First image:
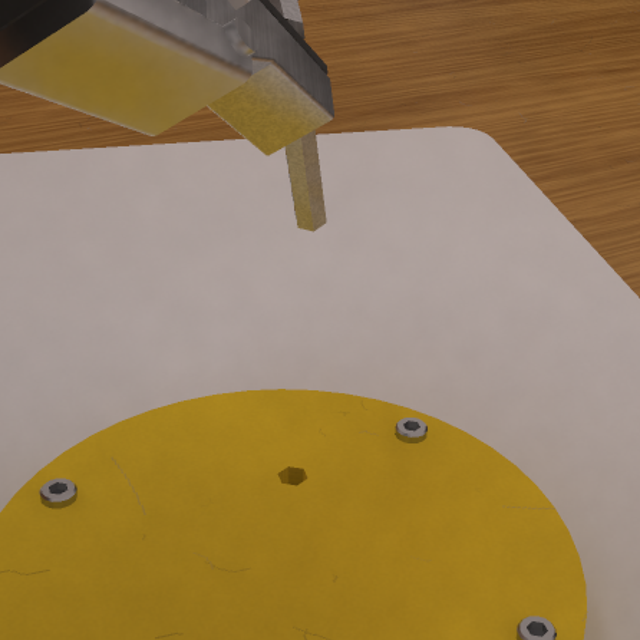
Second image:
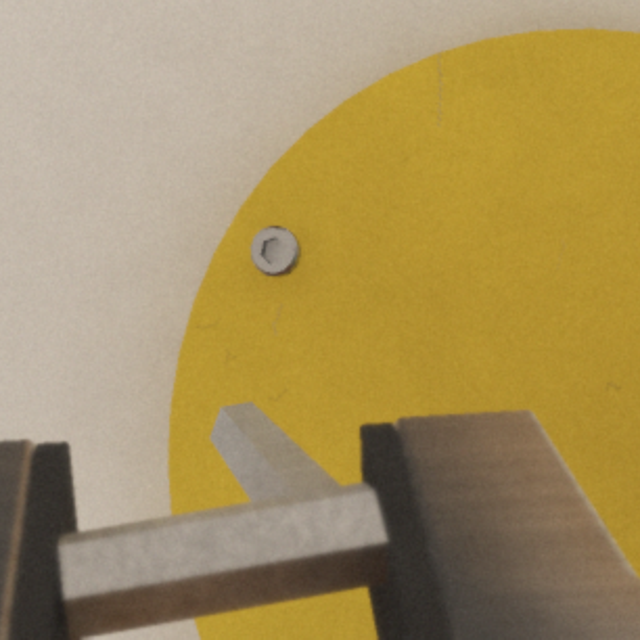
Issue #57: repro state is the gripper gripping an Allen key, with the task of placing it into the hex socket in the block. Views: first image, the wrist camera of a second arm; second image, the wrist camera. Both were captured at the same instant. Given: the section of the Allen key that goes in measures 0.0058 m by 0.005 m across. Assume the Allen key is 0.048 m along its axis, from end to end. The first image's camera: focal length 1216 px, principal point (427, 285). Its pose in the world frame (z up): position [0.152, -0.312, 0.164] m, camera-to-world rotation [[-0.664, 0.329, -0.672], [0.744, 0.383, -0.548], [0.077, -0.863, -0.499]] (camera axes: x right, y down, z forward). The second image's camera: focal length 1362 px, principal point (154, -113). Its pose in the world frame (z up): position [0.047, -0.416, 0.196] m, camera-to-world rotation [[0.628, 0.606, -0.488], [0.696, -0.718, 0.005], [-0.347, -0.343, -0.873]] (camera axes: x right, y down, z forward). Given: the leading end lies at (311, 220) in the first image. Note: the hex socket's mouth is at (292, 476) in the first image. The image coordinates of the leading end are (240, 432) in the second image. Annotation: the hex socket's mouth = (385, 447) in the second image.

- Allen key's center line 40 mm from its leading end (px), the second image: (314, 521)
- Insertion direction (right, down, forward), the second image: [0.35, 0.34, 0.87]
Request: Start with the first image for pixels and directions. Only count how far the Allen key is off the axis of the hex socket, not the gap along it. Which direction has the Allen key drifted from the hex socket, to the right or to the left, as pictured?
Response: It has drifted to the right.
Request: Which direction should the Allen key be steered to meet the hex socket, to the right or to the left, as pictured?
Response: It should be steered to the left.
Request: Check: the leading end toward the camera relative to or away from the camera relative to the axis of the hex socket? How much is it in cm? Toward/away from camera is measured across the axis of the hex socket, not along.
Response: Away, 0.25 cm
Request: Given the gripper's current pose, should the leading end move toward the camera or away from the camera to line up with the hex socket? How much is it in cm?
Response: Toward, 0.25 cm
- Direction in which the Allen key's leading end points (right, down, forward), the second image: [-0.06, 0.25, 0.97]
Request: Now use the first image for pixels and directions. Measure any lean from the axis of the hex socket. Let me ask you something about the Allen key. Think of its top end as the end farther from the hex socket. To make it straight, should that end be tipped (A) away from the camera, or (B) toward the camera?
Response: A
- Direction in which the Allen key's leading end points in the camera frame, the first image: [0.01, 0.59, 0.81]
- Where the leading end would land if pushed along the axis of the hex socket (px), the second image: (365, 429)
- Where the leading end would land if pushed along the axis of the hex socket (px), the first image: (303, 468)
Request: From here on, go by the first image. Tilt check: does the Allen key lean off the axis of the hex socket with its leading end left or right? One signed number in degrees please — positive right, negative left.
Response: 6
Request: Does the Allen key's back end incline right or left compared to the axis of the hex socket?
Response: Left
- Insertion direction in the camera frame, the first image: [-0.08, 0.86, 0.50]
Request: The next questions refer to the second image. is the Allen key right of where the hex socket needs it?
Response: no
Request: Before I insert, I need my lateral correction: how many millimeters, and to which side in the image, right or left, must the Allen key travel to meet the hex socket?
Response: 2.4 mm, right
